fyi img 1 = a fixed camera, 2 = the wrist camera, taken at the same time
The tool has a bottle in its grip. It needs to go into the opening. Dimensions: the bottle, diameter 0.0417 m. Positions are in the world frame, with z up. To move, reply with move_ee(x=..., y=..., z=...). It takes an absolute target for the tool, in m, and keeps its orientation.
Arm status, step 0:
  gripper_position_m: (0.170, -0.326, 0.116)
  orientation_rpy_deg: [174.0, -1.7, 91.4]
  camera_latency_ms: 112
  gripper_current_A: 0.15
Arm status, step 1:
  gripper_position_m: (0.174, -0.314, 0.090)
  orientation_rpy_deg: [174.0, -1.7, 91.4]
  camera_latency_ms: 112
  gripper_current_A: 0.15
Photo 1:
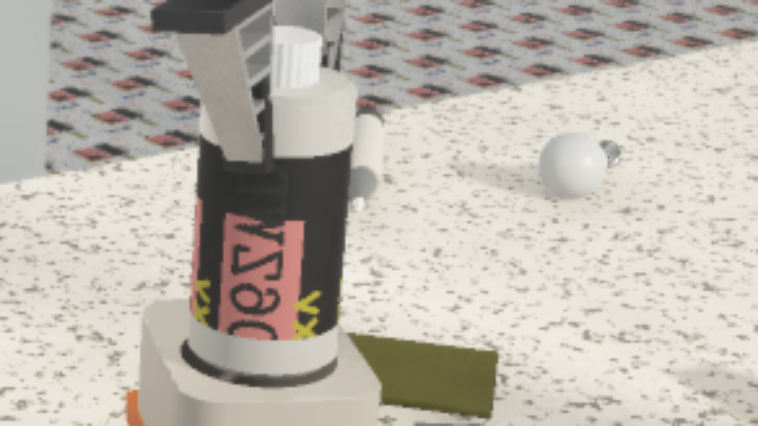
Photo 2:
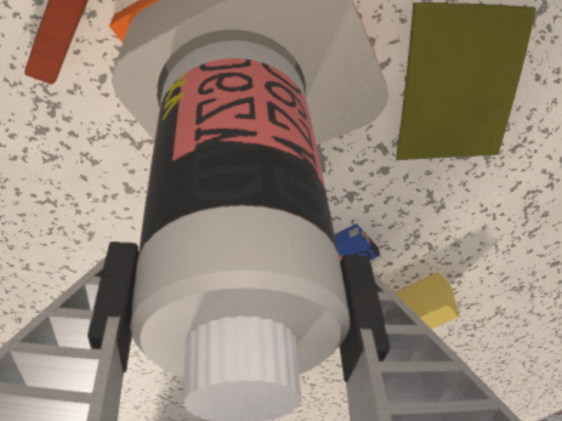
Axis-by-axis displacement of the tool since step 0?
(0.004, 0.012, -0.026)
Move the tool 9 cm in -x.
move_ee(x=0.084, y=-0.314, z=0.090)
